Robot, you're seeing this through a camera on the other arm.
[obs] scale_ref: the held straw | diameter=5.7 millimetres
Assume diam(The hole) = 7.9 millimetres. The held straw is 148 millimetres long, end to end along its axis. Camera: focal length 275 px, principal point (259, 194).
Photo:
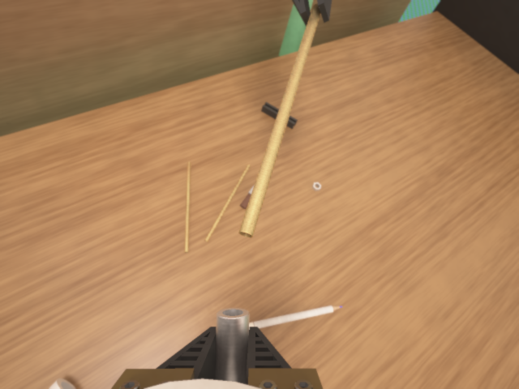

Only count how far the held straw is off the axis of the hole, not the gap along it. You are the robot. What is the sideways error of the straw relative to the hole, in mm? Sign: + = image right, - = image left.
+4 mm
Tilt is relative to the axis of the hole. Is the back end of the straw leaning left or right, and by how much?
Right, 17°
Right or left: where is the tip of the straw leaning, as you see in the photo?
left
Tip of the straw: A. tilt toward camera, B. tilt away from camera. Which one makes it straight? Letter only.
B
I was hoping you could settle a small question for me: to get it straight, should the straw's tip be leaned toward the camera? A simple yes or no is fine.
No
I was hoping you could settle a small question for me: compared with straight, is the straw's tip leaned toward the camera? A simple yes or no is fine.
Yes
